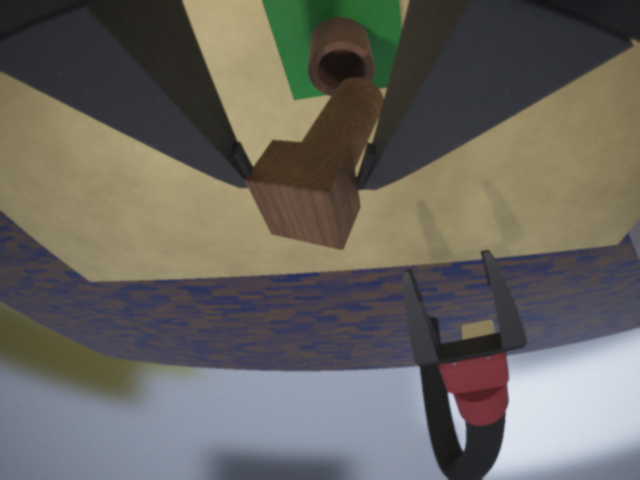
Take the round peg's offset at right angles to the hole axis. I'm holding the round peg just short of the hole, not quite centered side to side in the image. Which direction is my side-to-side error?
Rightward.
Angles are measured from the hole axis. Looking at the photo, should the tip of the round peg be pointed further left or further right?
It should be pointed further left.
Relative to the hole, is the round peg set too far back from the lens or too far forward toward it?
Too far forward toward the lens, 4.3 mm.
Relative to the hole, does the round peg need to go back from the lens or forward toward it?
Back from the lens, 4.3 mm.
